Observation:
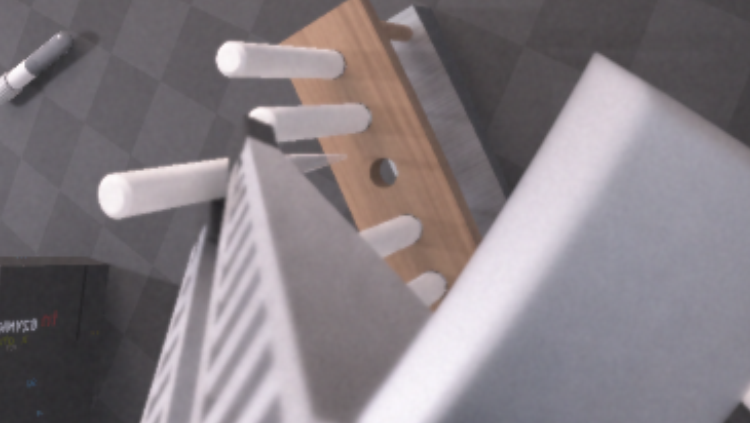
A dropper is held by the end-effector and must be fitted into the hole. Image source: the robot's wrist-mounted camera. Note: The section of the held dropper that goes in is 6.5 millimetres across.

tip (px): x=345, y=156
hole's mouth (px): x=383, y=173
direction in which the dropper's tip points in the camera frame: [0.59, -0.08, 0.81]
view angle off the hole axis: 23°
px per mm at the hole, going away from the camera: 3.7
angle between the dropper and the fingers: 39°
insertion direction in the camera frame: [0.59, -0.08, 0.81]
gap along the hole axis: 1.9 mm
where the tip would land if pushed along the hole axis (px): x=348, y=155
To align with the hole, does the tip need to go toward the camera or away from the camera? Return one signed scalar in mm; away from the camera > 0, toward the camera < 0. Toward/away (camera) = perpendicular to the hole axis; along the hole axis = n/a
-8.4
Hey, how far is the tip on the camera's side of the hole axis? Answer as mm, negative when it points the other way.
-8.4
